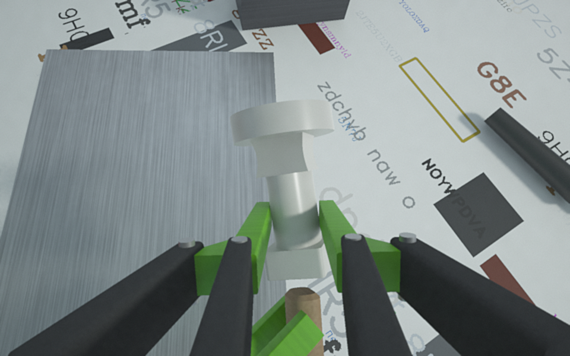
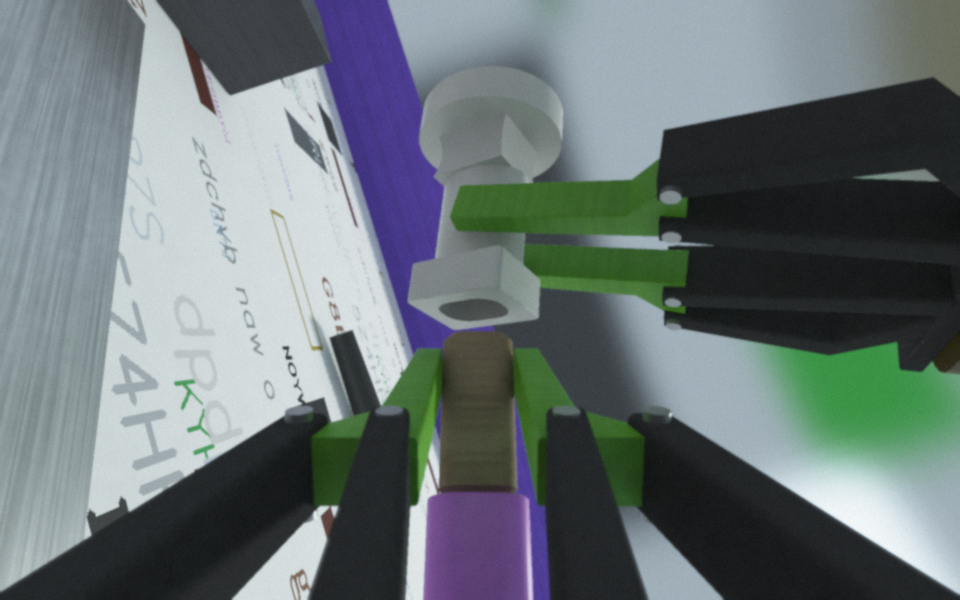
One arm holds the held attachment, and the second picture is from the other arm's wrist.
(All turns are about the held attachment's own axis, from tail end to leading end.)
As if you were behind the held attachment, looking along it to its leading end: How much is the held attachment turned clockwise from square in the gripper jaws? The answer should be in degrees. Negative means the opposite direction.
+14.1
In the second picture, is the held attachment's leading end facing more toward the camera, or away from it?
toward
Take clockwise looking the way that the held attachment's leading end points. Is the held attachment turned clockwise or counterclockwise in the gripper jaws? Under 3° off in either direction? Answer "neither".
clockwise
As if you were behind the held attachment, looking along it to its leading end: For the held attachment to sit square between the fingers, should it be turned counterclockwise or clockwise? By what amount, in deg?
counterclockwise, 14.1°
